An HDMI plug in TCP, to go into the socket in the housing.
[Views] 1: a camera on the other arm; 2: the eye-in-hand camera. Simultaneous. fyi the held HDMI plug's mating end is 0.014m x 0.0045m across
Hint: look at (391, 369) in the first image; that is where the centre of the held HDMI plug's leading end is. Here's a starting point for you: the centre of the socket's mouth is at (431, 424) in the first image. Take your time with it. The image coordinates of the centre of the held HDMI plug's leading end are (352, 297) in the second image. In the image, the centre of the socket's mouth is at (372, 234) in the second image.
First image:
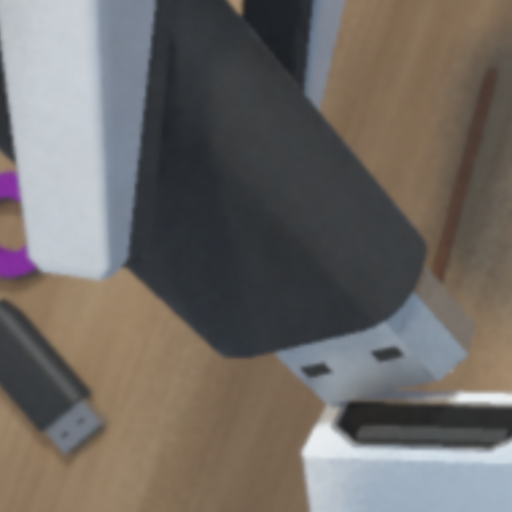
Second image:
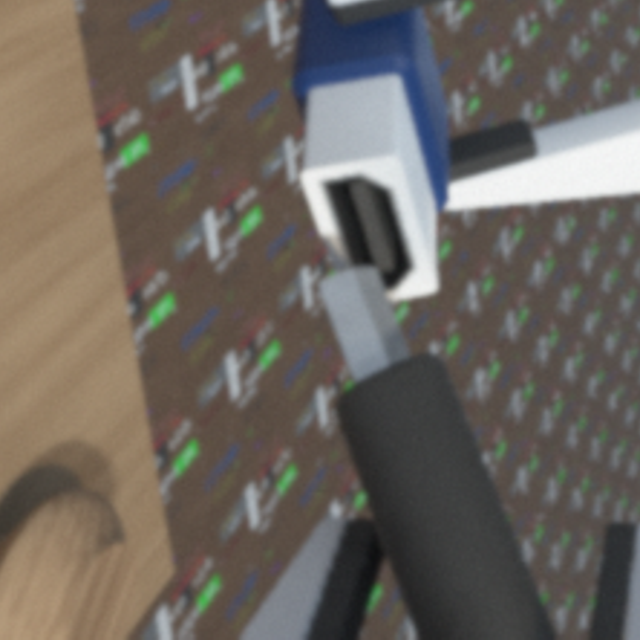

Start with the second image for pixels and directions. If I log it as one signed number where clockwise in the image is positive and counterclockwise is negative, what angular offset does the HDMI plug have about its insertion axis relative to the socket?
4°

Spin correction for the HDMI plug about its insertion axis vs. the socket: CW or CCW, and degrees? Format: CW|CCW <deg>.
CCW 4

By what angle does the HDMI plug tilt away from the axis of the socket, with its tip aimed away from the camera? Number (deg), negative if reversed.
-19

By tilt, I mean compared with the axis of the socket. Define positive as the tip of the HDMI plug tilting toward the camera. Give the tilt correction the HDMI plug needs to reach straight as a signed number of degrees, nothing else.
-19

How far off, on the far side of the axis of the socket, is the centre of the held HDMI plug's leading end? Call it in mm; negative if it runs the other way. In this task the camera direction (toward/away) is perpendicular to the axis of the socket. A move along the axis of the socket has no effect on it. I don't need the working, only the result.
4

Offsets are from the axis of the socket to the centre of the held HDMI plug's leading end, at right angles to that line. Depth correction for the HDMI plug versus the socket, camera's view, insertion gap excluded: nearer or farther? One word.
nearer

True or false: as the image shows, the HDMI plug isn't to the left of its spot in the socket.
False

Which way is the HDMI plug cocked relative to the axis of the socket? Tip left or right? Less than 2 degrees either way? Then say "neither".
Left

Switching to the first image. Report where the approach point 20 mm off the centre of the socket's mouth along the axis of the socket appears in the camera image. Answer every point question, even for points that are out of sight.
(411, 191)

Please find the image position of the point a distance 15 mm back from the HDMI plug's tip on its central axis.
(275, 246)

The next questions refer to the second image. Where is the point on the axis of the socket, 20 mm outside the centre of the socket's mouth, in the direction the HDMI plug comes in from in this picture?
(366, 443)

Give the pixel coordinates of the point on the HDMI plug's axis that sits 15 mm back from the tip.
(417, 465)

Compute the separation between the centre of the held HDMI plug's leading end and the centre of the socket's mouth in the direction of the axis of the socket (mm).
3 mm

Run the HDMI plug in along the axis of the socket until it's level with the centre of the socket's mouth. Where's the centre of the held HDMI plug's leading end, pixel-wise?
(354, 266)

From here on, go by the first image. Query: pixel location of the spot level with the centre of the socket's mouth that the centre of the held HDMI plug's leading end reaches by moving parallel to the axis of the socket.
(395, 404)
